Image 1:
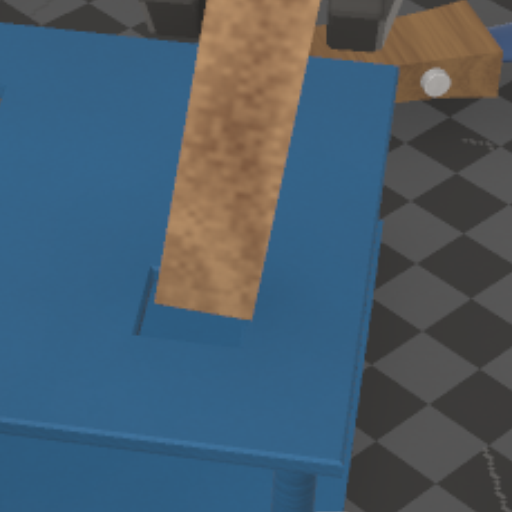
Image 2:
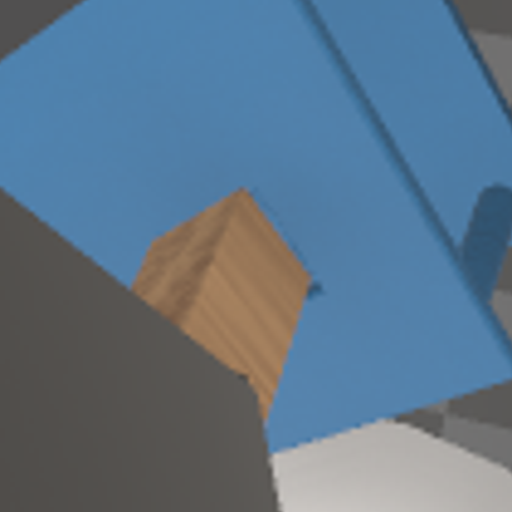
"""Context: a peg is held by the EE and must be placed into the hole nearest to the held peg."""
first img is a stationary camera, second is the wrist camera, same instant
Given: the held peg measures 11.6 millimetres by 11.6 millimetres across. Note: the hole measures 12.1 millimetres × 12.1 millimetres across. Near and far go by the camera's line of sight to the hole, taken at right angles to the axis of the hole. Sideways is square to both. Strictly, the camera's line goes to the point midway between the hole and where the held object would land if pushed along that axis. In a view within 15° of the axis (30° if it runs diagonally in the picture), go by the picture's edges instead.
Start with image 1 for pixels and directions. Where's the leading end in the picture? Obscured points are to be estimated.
x=207, y=284
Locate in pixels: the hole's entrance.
x=195, y=305
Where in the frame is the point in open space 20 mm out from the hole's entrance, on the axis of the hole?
x=200, y=171
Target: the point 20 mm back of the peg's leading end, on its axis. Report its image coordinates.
x=232, y=153
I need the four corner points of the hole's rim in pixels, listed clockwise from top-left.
x=153, y=267, x=252, y=279, x=238, y=345, x=136, y=332
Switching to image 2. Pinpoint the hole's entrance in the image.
x=241, y=264
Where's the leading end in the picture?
x=233, y=255
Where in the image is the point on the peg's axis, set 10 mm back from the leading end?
x=211, y=311
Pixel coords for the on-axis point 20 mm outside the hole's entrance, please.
x=175, y=387
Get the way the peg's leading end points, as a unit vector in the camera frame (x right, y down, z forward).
[0.25, -0.68, 0.69]
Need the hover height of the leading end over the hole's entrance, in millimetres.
2 mm
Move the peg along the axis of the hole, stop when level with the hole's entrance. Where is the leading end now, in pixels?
x=238, y=245
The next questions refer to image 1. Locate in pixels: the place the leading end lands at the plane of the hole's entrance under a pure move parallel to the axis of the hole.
x=206, y=296
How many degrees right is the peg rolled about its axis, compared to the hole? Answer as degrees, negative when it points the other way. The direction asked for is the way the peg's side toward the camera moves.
3
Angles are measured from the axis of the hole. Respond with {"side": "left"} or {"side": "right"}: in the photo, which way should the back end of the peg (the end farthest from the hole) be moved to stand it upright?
{"side": "left"}
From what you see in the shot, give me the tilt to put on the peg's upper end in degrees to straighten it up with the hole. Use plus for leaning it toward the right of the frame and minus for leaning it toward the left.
-6°
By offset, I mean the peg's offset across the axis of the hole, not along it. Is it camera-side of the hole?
No.
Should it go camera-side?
Yes.
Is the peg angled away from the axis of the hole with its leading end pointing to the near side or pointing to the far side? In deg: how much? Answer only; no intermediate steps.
far side, 1°
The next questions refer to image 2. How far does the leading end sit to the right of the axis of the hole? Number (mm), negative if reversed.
-1
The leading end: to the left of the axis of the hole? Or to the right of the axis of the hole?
left
